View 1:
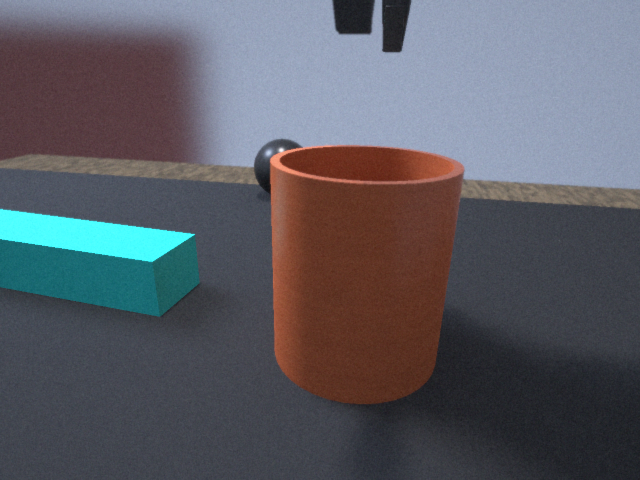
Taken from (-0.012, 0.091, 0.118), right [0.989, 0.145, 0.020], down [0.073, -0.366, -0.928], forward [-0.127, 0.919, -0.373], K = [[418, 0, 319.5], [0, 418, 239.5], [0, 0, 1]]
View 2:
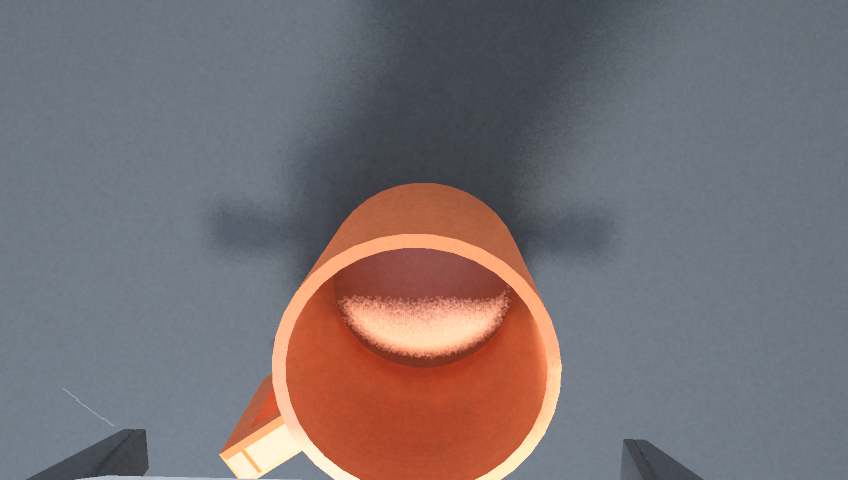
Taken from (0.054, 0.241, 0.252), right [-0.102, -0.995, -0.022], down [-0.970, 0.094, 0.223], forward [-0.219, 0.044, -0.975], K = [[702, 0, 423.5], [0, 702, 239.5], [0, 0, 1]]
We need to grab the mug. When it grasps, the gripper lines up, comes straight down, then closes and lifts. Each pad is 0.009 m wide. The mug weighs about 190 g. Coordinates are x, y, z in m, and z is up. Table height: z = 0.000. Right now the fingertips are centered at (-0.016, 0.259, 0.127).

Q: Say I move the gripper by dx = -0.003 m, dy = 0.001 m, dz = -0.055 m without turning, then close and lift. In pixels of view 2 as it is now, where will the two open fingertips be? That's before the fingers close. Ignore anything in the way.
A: (226, 356) and (564, 362)

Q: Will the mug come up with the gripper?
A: Yes

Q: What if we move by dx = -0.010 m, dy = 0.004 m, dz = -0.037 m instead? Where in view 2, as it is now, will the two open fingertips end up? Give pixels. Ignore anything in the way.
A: (200, 411) and (569, 418)

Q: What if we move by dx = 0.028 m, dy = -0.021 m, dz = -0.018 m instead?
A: (252, 275) and (692, 282)
